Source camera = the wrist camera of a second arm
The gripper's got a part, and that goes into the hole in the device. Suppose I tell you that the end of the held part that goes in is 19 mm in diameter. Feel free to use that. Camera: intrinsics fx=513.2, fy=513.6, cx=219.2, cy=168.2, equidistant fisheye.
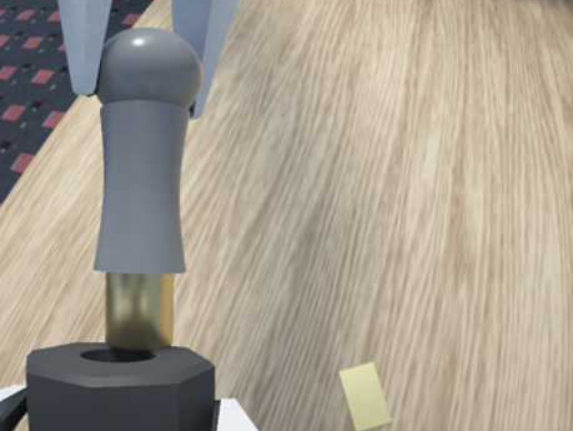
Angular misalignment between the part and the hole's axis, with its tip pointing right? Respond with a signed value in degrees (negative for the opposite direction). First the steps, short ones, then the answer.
Tip at (138, 343)
50 mm back along its center line: (142, 164)
If it were straight, that would be at (140, 165)
The difference has a component of 2.1 px right
At about 3.55 px/mm, that's 2.1 / 3.55 = 0.6 mm
Its rear end leans asin(0.6 / 50) = 1° that way, so its tip points left
Final answer: -1
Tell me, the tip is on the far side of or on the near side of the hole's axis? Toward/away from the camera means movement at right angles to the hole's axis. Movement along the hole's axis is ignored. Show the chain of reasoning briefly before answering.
Tip at (138, 343), hole at (118, 354)
Gap along the axis ≈ 0.6 mm
Pushed straight in, it lands at (138, 345)
Its miss has a component of 8.9 px to the far side
Scale that way ≈ 0.71 px/mm
Offset = 8.9 / 0.71 = 12.5 mm
Final answer: far side
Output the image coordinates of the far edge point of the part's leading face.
(138, 337)
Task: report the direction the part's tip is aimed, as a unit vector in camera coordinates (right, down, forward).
[-0.02, 0.99, -0.15]
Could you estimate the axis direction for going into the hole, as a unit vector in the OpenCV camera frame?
[0.00, 0.99, -0.16]
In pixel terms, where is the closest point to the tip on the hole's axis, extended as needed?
(118, 352)
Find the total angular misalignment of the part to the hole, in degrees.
1
